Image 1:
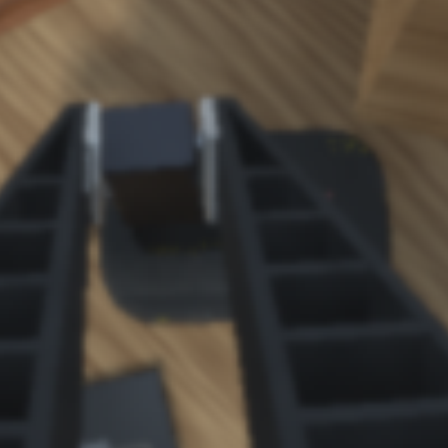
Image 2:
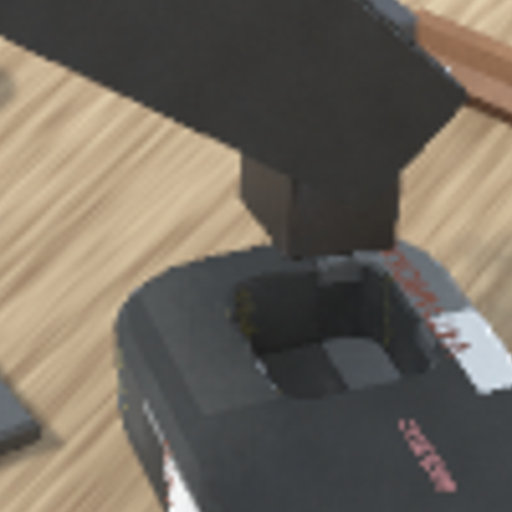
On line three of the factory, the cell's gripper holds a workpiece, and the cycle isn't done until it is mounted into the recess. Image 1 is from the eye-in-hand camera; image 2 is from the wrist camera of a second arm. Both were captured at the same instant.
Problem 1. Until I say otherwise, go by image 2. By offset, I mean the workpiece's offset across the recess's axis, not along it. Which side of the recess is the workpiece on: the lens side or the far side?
the far side
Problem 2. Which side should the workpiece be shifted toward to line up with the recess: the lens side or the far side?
the lens side
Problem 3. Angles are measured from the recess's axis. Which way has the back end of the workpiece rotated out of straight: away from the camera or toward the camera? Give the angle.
Away from the camera, 9°
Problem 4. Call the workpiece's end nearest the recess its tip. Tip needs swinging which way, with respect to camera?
Away from the camera.
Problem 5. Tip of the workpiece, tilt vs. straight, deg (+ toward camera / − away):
9°
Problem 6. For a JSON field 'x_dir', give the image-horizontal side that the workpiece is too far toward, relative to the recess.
left
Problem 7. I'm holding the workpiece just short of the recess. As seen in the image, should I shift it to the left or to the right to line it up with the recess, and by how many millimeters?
To the right, 1.3 mm
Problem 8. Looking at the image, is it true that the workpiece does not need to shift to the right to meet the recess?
No
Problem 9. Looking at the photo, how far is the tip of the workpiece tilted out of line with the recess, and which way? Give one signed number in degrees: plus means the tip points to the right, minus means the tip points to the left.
-5°
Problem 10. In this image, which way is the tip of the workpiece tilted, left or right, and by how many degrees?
Left, 5 degrees
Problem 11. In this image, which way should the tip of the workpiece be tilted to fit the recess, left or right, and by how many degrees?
Right, 5 degrees
